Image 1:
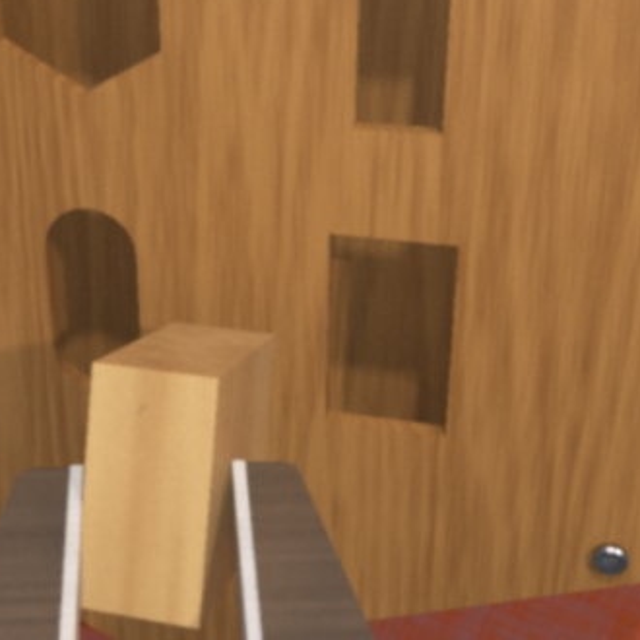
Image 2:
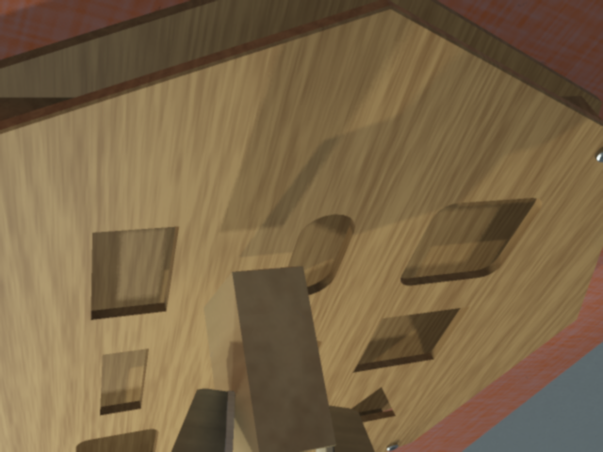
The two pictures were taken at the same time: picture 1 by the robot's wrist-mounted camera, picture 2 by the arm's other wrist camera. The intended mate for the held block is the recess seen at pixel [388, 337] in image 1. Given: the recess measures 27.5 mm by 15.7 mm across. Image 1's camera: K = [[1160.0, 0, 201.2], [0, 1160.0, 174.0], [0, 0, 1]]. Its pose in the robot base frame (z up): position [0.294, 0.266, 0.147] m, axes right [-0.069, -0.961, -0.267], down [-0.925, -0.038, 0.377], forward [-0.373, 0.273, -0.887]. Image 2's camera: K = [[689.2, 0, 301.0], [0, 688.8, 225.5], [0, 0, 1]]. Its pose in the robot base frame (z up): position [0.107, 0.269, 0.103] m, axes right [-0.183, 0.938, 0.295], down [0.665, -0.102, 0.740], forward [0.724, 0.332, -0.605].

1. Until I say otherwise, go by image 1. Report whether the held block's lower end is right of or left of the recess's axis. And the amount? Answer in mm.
left, 16.5 mm

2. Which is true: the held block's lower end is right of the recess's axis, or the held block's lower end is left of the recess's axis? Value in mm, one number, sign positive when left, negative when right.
+16.5

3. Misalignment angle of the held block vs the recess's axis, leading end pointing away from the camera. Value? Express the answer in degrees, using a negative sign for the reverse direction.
+21

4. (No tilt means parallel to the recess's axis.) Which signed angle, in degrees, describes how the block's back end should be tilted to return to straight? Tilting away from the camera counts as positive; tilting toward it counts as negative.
+21°

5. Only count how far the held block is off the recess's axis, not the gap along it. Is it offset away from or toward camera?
Away

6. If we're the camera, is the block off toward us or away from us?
away from us

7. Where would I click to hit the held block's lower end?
(216, 426)

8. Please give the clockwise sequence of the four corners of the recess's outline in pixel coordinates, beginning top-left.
(329, 233), (458, 246), (445, 437), (325, 420)

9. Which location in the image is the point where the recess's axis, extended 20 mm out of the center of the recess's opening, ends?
(366, 427)

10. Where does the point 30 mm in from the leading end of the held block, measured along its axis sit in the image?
(146, 492)

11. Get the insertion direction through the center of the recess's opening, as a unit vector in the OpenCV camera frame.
[0.27, -0.38, 0.89]

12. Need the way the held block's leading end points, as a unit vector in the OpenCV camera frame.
[0.24, -0.01, 0.97]

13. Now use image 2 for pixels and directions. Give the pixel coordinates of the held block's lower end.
(250, 287)

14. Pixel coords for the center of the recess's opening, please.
(132, 275)

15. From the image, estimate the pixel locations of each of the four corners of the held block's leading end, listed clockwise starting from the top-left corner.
(231, 271), (303, 265), (264, 300), (203, 306)

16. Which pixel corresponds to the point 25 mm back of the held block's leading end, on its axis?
(271, 422)

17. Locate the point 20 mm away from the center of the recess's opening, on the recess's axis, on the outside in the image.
(149, 362)

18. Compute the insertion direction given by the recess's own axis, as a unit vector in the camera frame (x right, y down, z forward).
[-0.29, -0.74, 0.60]

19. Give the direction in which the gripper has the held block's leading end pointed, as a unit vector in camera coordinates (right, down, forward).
[-0.18, -0.94, 0.30]

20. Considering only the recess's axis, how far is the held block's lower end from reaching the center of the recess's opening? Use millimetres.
12.0 mm

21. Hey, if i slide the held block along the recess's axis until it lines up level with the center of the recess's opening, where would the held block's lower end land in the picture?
(235, 239)

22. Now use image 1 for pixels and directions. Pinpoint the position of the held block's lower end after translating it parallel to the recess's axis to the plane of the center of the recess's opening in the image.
(239, 375)
